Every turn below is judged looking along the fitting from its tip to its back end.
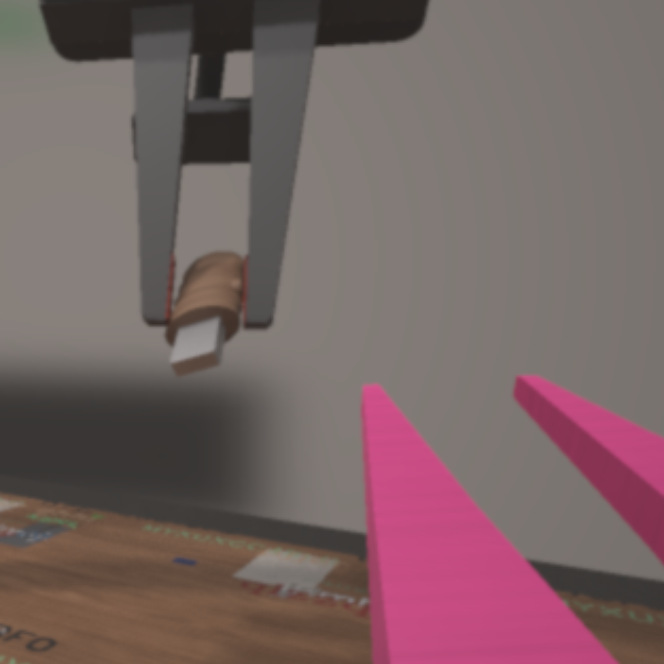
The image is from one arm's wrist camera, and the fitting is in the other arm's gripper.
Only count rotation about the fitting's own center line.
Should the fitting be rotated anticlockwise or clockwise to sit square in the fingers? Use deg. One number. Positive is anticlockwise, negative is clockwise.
-20
